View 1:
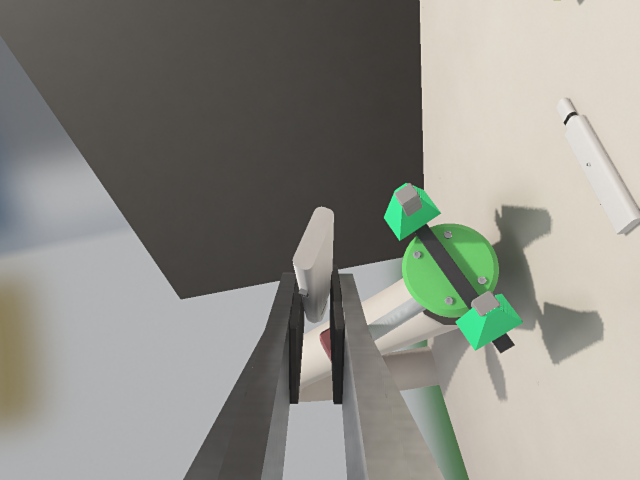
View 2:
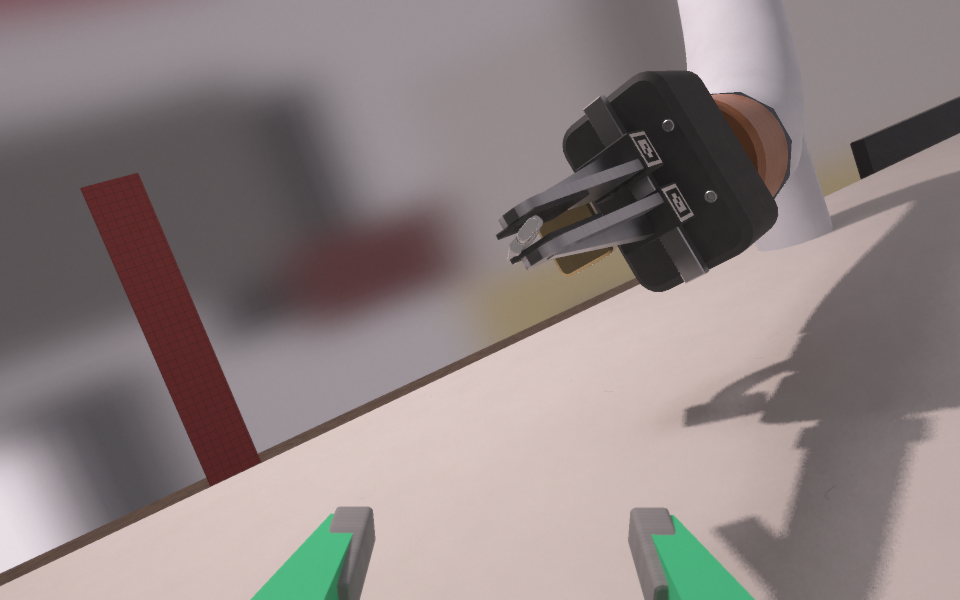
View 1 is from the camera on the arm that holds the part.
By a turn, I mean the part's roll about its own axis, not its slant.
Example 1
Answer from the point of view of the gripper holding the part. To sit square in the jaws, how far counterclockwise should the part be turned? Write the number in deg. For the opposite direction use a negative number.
+21

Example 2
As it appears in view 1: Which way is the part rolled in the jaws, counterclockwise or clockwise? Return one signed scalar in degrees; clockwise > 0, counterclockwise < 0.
+21

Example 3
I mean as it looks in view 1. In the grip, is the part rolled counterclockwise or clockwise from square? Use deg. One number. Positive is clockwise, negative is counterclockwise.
+21

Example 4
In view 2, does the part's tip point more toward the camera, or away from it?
toward
